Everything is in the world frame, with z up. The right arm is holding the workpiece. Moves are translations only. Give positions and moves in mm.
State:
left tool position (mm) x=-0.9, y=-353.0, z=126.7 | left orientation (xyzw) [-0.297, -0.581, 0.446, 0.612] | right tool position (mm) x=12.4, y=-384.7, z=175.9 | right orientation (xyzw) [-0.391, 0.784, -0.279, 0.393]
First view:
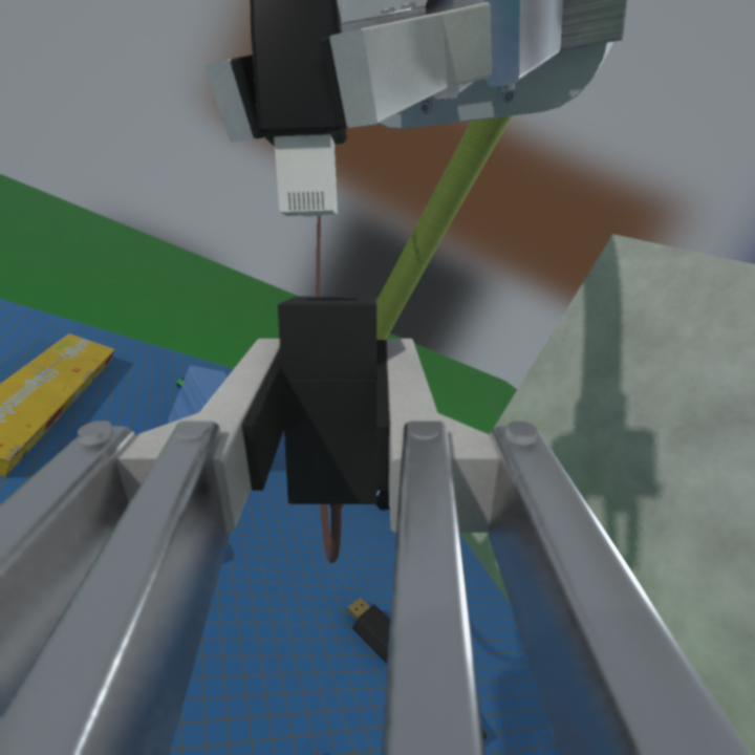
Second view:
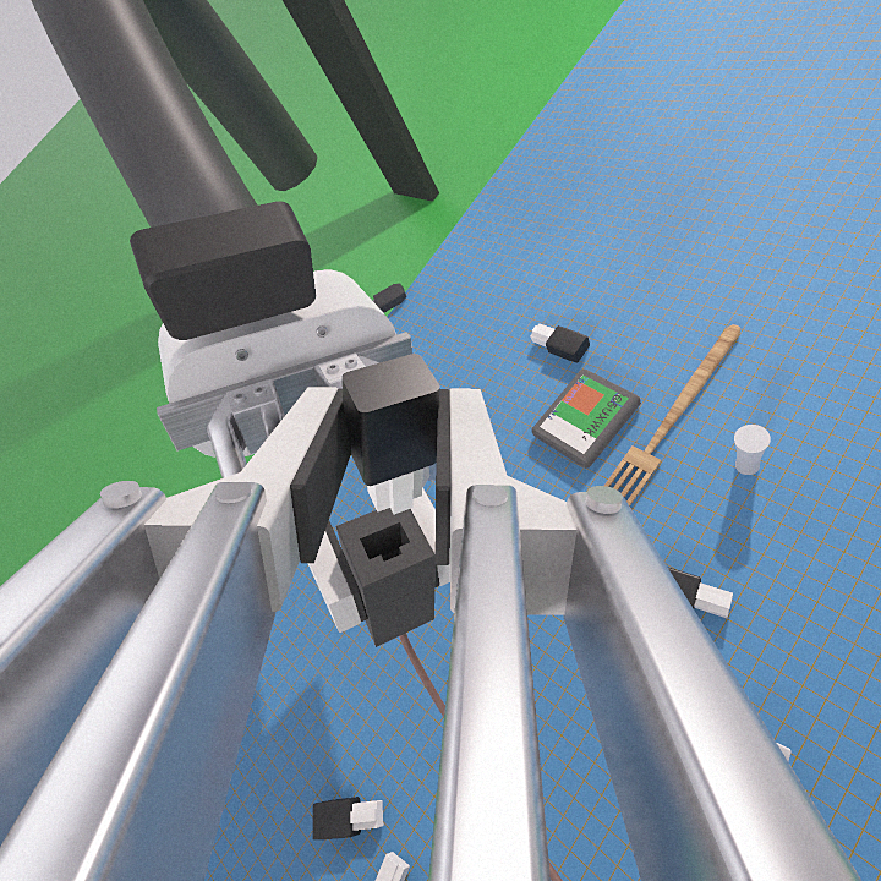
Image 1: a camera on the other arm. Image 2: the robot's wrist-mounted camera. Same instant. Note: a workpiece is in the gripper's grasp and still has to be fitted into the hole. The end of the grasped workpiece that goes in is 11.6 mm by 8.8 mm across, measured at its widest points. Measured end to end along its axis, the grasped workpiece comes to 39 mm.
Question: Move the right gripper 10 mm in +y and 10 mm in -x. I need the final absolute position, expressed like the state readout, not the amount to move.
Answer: x=2.4, y=-374.7, z=175.9
